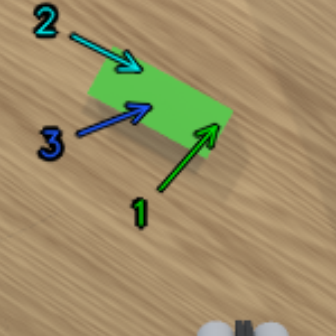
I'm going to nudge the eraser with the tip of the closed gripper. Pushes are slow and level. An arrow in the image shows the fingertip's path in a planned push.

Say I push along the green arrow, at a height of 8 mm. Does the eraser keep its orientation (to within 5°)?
No
